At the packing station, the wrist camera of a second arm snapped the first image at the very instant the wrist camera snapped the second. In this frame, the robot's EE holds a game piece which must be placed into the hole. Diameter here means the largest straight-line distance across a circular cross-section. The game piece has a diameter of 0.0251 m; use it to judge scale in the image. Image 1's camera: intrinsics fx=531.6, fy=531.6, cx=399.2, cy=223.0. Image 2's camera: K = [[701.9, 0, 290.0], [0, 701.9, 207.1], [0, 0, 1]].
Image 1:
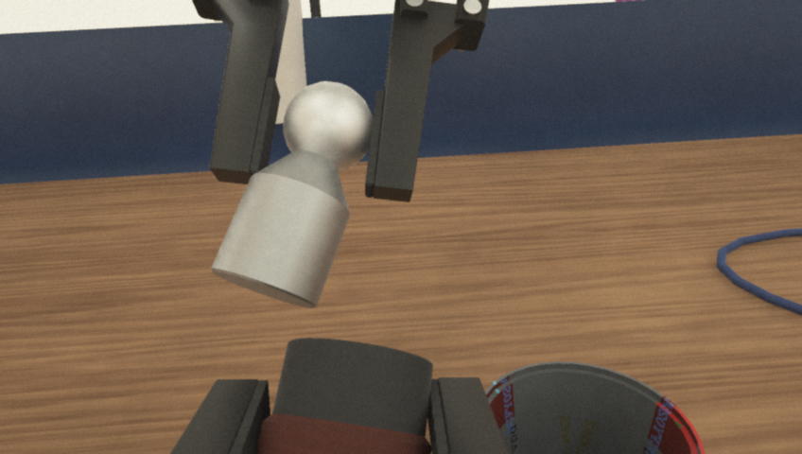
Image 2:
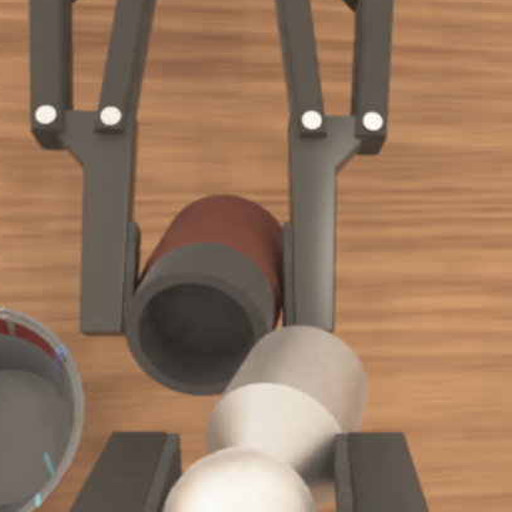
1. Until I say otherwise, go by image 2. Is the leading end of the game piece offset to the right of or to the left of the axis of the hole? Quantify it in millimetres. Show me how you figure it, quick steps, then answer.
Leading end at (305, 382), hole at (195, 335)
Gap along the axis ≈ 11.2 mm
Pushed straight in, it lands at (308, 352)
Its miss has a component of 113.4 px to the right
Scale that way ≈ 4.66 px/mm
Offset = 113.4 / 4.66 = 24.3 mm
Final answer: Right, 24.3 mm

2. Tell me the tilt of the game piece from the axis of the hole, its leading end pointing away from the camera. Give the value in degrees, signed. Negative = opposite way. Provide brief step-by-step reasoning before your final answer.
If it were straight, the game piece would be seen about 35° from end-on
It's seen about 31° from end-on
Its rear end leans 35 - 31 = 4° nearer to the camera, so its leading end points further from the camera
Final answer: 4

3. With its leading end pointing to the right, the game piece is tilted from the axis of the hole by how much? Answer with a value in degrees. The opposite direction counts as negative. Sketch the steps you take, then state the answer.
Leading end at (305, 382)
30 mm back along its center line: (264, 474)
If it were straight, that would be at (295, 493)
The difference has a component of 34.5 px to the left
At about 6.28 px/mm, that's 34.5 / 6.28 = 5.5 mm
Its rear end leans asin(5.5 / 30) = 11° that way, so its leading end points to the right
Final answer: 11
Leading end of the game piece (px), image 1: (263, 290)
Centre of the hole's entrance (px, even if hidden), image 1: (360, 354)
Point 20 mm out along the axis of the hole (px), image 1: (375, 266)
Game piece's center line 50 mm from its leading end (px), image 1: (338, 104)
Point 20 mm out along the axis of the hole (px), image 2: (174, 391)
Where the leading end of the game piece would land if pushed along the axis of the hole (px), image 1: (251, 339)
